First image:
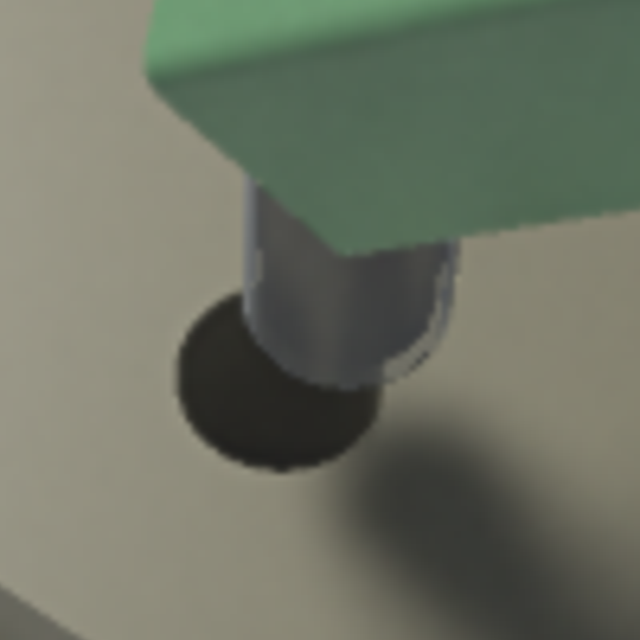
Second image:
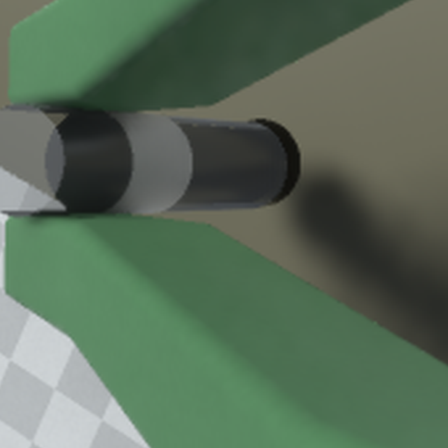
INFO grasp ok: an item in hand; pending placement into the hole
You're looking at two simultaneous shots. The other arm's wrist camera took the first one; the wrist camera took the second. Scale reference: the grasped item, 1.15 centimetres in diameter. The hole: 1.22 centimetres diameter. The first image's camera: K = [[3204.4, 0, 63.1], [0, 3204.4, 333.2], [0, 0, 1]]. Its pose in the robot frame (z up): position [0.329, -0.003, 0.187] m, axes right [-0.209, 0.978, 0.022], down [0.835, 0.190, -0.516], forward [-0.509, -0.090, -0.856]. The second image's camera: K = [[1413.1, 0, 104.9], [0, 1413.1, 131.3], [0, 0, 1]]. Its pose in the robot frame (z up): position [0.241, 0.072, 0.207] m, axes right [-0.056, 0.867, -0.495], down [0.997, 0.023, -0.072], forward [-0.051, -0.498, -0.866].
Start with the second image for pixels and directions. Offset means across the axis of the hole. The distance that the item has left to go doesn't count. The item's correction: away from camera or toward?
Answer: Away from the camera.
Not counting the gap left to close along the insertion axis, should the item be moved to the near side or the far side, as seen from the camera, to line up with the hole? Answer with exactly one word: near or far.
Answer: far
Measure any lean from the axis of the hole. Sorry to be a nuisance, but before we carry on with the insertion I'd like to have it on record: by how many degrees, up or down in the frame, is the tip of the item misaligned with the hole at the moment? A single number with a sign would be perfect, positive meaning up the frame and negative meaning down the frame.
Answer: -2°
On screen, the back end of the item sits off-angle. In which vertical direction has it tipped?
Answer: Up
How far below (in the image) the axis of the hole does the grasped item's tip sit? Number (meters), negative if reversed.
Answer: 0.0003
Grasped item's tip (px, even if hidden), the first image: [347, 306]
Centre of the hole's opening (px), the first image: [279, 376]
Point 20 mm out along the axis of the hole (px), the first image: [291, 209]
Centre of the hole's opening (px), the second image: [260, 162]
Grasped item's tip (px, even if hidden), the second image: [250, 165]
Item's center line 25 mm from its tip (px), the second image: [152, 163]
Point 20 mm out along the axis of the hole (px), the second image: [192, 166]
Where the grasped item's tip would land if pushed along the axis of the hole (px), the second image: [283, 163]
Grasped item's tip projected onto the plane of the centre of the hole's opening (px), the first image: [338, 387]
